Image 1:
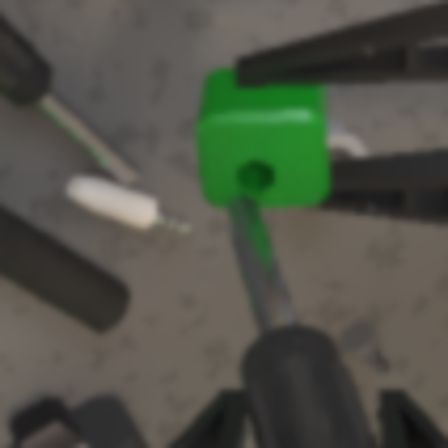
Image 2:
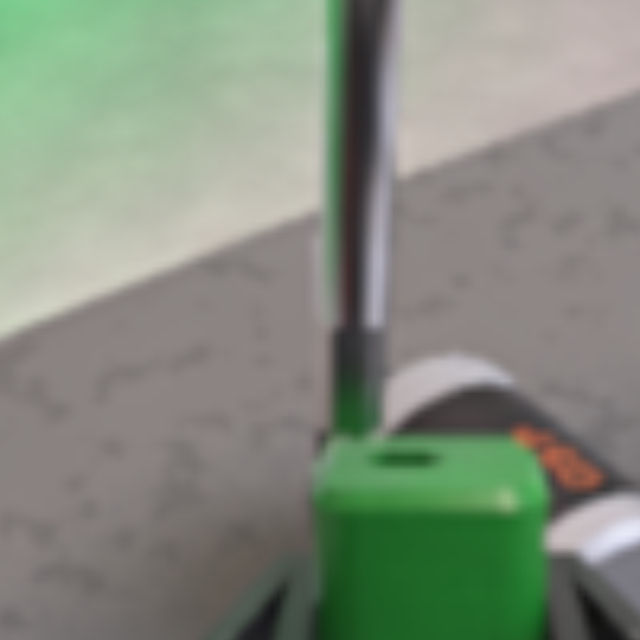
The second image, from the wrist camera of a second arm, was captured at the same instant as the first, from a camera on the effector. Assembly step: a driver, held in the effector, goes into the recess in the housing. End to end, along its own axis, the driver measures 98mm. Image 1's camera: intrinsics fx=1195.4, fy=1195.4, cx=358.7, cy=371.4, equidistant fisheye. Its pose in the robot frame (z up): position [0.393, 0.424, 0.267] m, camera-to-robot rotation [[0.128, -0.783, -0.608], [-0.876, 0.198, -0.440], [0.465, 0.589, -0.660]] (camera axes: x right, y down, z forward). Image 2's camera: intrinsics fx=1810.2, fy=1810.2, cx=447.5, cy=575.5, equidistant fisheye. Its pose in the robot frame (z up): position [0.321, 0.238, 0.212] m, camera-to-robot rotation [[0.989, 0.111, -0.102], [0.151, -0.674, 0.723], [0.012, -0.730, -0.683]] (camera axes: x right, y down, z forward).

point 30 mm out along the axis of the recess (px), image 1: [247, 296]
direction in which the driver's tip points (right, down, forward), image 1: [-0.23, -0.61, 0.75]
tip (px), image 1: [241, 208]
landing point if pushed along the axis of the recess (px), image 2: [348, 453]
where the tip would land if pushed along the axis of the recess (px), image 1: [242, 201]
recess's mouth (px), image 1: [255, 176]
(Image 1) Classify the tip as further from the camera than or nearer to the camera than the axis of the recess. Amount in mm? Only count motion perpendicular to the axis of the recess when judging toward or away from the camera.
4.9 mm further
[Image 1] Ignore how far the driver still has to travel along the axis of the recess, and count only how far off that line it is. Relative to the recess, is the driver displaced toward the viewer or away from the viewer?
Away from the viewer
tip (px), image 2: [348, 428]
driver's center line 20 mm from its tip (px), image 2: [357, 196]
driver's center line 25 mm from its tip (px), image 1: [268, 297]
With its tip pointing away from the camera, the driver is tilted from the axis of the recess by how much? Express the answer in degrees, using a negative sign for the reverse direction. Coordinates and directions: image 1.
5
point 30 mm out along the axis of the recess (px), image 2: [399, 89]
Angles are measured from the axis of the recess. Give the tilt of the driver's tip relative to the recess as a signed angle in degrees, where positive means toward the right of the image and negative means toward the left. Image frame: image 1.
-11°
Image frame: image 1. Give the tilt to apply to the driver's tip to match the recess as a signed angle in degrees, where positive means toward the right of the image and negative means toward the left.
+11°
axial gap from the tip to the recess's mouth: 2.1 mm
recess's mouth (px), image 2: [404, 459]
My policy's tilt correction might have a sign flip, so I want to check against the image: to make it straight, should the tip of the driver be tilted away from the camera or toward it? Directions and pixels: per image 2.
The tip should be tilted toward the camera.
